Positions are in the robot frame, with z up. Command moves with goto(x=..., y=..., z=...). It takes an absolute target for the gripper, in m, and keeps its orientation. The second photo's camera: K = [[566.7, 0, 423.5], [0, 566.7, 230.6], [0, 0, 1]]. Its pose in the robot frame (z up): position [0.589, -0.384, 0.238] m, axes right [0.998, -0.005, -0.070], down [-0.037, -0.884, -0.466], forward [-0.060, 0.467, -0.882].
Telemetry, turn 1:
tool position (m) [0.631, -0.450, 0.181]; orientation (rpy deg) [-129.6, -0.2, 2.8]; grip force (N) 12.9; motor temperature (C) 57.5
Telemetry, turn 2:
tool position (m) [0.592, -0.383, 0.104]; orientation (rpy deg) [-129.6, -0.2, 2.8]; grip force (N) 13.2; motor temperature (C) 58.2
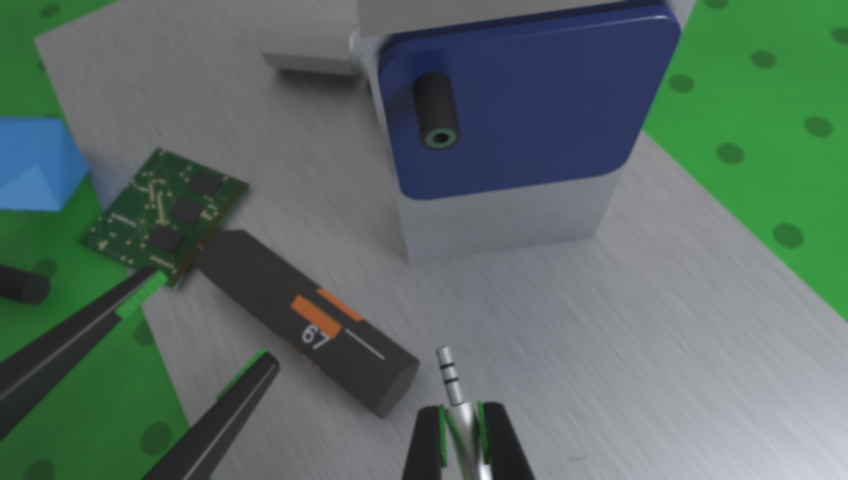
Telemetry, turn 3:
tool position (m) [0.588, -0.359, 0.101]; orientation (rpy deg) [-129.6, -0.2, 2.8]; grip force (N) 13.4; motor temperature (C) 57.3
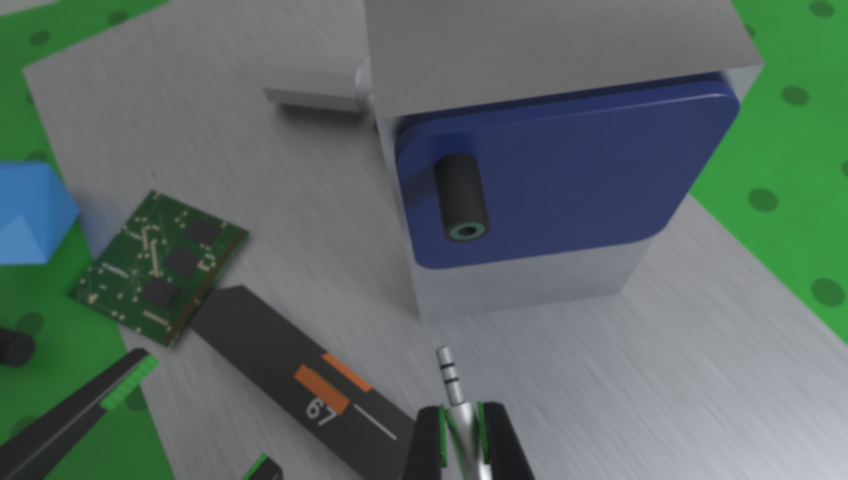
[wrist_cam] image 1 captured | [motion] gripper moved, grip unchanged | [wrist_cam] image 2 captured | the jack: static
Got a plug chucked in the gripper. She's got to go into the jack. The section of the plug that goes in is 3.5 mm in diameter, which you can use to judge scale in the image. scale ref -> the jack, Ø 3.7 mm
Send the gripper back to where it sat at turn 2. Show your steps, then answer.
Now at [0.588, -0.359, 0.101]
Move by [0.004, -0.024, 0.003]
x: 0.588 + 0.004 = 0.592
y: -0.359 - 0.024 = -0.383
z: 0.101 + 0.003 = 0.104
Final answer: goto(x=0.592, y=-0.383, z=0.104)
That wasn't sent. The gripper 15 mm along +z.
goto(x=0.588, y=-0.359, z=0.116)
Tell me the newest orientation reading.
[-129.6, -0.2, 2.8]
